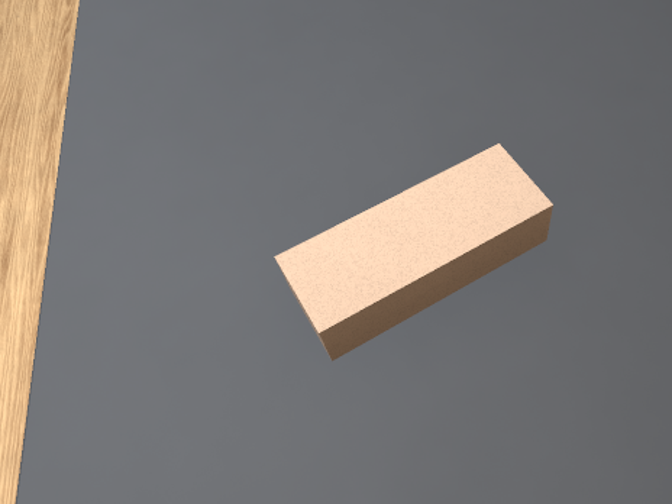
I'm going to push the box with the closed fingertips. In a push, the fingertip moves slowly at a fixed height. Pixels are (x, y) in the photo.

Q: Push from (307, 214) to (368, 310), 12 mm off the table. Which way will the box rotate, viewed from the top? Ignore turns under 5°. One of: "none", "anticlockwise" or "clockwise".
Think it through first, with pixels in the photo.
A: In the photo, it goes mostly down.
The center of mass is at (418, 248).
The push's line passes left of the center of mass.
Pushing down, left of the center of mass, turns it counterclockwise.
Answer: anticlockwise
